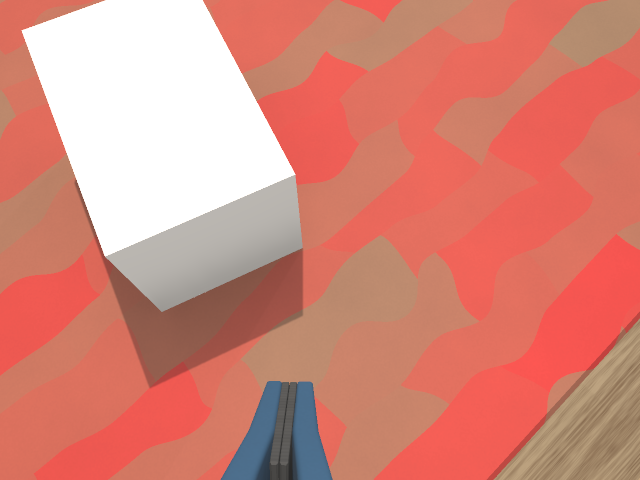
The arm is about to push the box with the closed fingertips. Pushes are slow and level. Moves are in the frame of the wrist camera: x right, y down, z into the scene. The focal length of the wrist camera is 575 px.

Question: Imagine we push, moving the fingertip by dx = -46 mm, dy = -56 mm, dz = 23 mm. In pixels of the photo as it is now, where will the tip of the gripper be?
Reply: (148, 211)

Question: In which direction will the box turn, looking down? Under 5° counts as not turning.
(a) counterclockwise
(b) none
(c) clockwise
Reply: c
